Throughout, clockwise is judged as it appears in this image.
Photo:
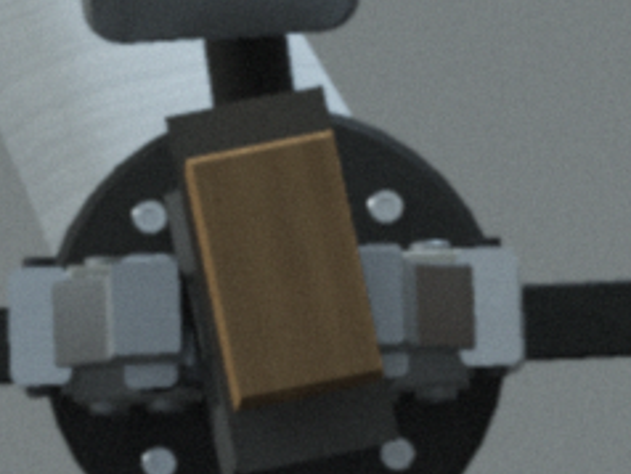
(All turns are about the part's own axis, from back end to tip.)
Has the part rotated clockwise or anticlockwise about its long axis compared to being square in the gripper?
Anticlockwise

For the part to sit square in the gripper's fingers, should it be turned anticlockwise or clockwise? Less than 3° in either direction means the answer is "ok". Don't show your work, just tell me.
Clockwise

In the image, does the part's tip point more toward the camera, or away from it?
Toward
